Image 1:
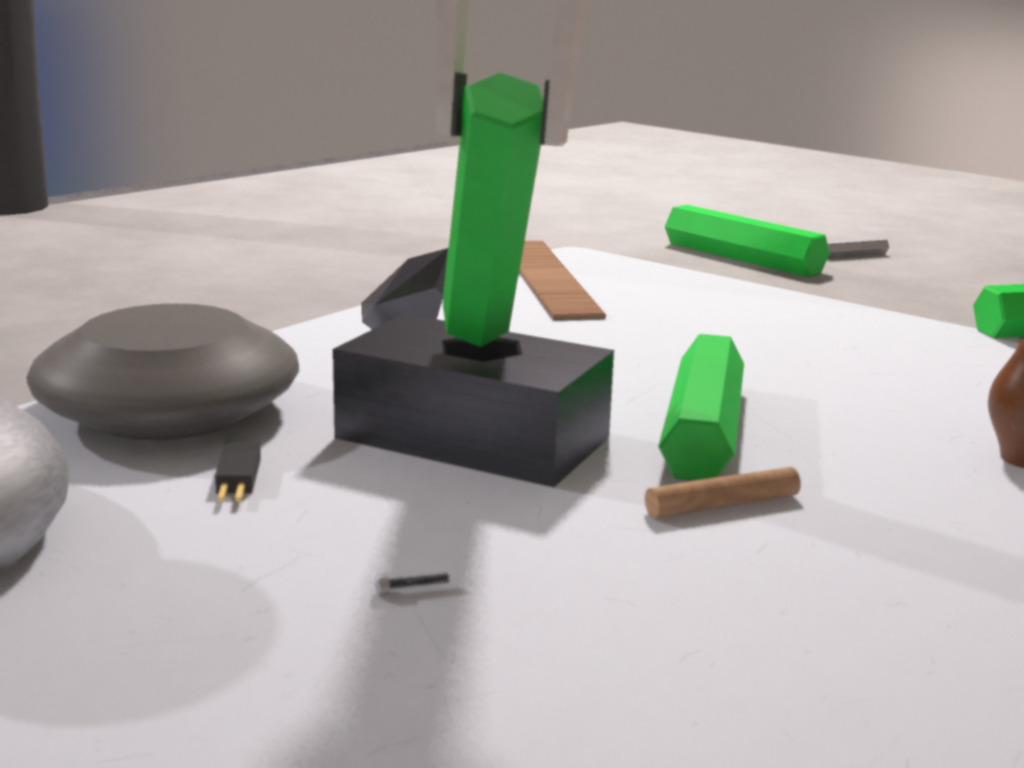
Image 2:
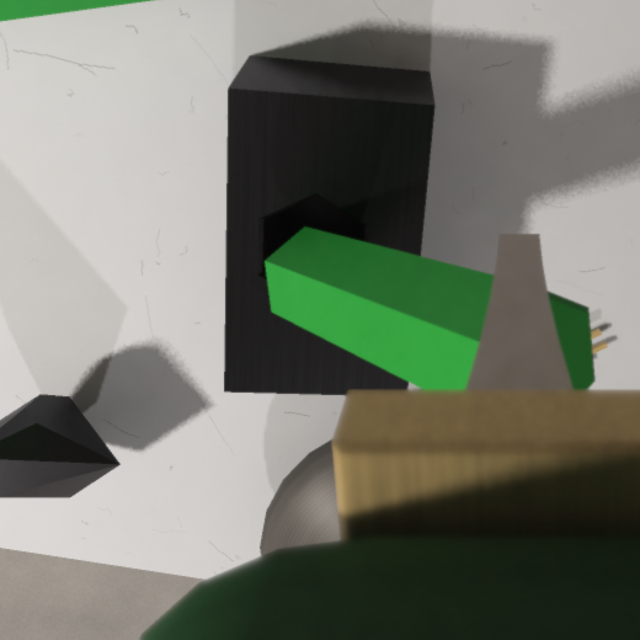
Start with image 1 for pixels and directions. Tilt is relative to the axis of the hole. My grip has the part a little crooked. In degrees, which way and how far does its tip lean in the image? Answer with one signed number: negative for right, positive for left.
5°

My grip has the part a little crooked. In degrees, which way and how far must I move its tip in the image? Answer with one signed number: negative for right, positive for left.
-5°

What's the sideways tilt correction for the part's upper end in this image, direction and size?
Left, 5°

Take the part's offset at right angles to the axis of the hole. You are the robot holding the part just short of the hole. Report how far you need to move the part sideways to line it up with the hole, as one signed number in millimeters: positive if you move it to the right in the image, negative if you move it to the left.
+2.3 mm

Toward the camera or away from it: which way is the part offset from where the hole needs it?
Away

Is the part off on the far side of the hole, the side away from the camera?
Yes

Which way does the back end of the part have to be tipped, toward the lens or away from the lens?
Away from the lens

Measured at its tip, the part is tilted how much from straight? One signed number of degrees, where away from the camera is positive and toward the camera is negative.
+32°

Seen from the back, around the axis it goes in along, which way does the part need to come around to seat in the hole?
Clockwise

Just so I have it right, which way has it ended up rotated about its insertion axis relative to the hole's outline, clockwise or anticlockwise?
Anticlockwise

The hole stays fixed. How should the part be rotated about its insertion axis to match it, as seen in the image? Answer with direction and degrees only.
clockwise 7 degrees
